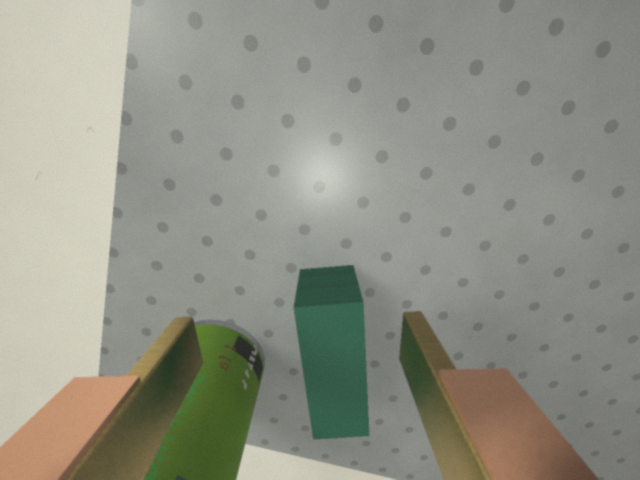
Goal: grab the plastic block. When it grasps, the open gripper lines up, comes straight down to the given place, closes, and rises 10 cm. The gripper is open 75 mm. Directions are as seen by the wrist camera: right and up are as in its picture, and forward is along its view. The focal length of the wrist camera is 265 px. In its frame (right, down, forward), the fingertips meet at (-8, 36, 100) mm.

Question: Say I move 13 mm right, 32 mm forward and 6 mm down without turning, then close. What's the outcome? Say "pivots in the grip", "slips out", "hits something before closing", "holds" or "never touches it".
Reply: holds
